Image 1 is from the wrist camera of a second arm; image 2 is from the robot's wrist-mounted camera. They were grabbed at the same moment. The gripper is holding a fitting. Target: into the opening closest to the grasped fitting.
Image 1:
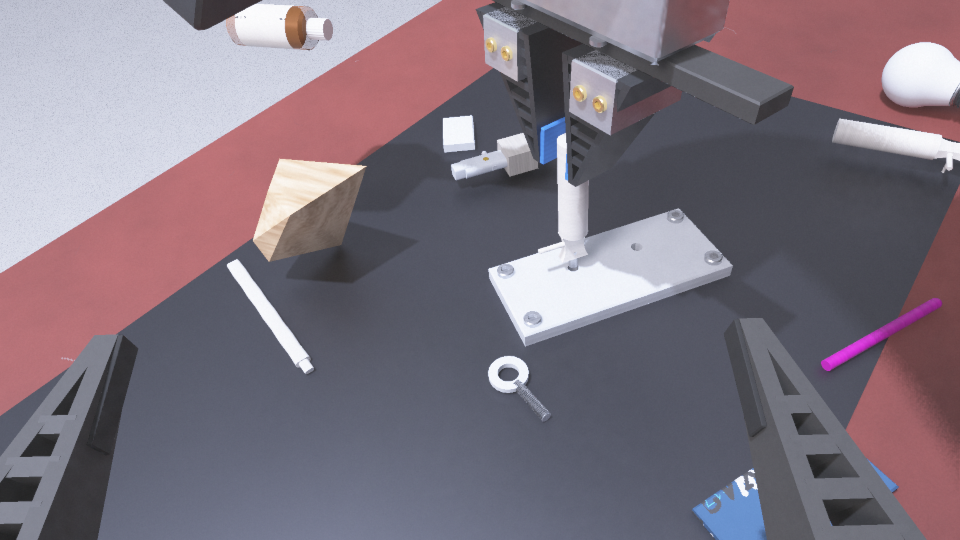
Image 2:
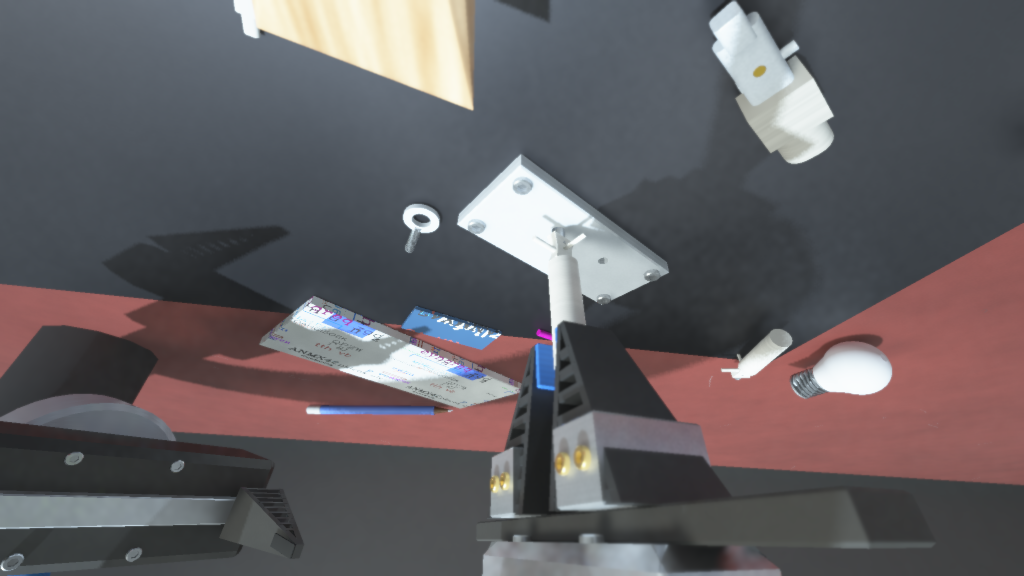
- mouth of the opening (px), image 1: x=573, y=267
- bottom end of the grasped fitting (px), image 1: x=573, y=265
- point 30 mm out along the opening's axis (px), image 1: x=575, y=210
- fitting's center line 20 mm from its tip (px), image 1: x=573, y=226
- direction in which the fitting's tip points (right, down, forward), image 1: [0.10, 0.73, 0.68]
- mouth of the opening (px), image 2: x=556, y=230
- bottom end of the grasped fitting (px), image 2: x=559, y=230
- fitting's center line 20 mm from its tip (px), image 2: x=563, y=269
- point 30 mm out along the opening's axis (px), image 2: x=559, y=294
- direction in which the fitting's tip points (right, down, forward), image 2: [0.01, -0.81, 0.59]
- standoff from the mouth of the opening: 0.2 mm
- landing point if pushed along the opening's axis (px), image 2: x=559, y=229
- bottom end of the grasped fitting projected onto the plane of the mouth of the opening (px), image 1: x=573, y=265
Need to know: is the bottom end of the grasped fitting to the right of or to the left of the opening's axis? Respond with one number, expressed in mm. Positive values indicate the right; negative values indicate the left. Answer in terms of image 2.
1.2
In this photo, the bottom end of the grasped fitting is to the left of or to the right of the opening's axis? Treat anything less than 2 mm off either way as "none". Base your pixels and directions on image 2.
none
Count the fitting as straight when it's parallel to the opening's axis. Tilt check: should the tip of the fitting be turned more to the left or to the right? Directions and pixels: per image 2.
right
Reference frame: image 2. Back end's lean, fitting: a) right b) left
a
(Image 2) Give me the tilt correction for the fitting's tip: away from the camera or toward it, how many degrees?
Toward the camera, 2°
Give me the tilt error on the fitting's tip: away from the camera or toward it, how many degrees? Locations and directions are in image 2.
Away from the camera, 2°
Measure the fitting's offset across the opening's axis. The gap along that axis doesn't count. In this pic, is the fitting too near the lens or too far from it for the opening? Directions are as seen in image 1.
Too far
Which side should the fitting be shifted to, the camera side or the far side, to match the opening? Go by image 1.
The camera side, 1.2 mm.
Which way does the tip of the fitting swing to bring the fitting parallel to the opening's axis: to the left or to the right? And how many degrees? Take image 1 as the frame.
1° left
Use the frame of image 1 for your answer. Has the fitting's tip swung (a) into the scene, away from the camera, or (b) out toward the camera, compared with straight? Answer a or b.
b
